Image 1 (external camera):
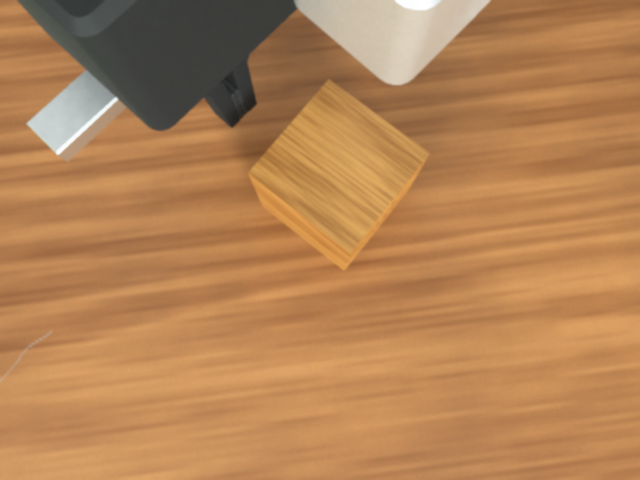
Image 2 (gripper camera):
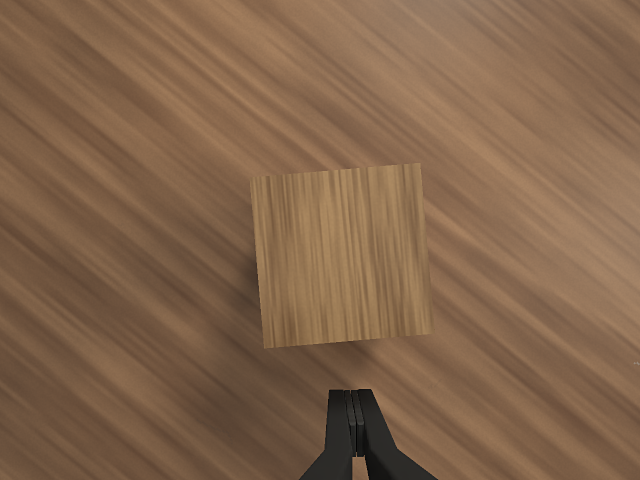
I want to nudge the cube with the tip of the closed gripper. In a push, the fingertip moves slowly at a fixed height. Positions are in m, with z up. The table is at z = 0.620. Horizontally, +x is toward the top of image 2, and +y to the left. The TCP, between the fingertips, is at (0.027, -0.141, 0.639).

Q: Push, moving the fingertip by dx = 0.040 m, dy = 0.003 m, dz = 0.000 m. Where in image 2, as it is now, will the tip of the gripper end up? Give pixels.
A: (342, 286)

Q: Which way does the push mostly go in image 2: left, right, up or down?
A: up

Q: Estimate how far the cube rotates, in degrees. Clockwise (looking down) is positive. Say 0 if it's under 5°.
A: 0

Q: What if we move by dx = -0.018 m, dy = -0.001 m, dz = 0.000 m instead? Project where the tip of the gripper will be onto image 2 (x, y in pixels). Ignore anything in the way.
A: (354, 458)

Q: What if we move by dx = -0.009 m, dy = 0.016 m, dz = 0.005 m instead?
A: (303, 442)

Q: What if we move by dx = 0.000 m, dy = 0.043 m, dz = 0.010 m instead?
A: (211, 421)

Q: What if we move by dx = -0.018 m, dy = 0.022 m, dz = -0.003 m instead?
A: (285, 450)

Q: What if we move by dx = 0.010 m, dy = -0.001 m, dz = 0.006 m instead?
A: (354, 381)
